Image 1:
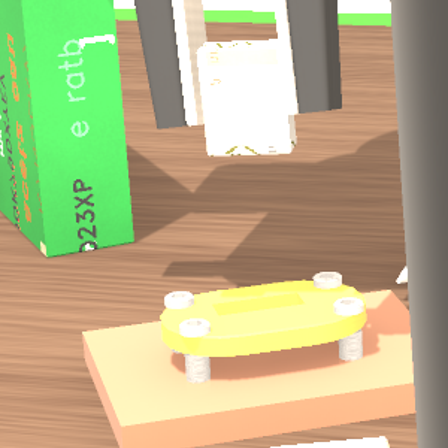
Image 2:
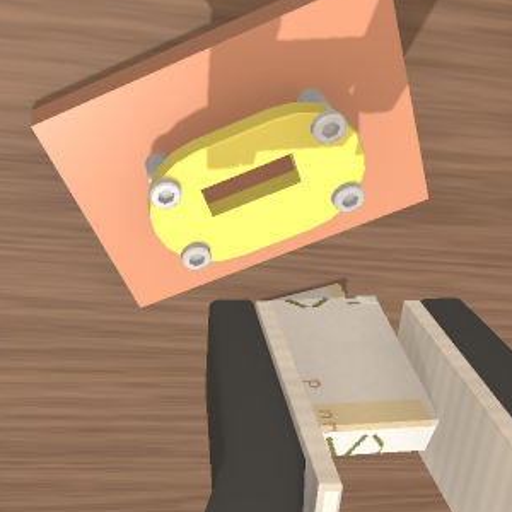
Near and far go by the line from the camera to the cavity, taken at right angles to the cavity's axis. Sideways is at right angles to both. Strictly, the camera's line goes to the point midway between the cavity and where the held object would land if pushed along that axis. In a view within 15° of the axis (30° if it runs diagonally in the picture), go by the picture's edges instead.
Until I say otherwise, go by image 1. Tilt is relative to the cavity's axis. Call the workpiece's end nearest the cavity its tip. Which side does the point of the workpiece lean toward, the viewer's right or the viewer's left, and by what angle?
The viewer's right, 2°
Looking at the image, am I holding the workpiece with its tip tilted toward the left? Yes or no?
No
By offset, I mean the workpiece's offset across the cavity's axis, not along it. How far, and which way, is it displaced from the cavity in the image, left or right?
0.9 mm right
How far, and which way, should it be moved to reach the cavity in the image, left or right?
0.9 mm left
